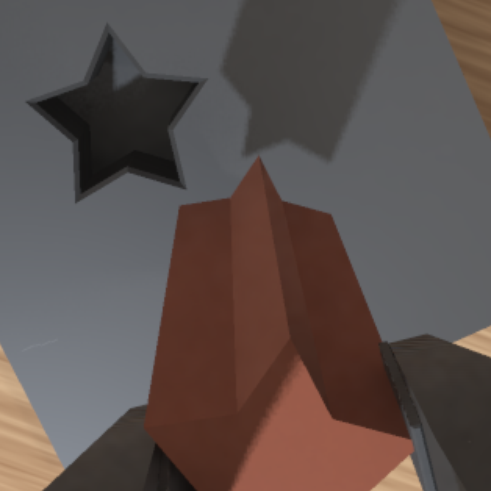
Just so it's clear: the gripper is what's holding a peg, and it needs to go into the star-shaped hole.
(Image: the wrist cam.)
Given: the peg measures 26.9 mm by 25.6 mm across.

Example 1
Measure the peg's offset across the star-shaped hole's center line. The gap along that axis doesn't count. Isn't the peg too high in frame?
No
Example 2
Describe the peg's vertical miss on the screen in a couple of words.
Too far down
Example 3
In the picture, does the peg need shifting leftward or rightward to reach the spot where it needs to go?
It needs shifting leftward.
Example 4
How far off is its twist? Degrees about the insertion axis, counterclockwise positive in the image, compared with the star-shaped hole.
-10.2
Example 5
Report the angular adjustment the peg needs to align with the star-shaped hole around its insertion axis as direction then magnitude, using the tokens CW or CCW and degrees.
CCW 10.2
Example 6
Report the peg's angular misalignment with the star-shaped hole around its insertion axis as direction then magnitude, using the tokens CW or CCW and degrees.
CW 10.2
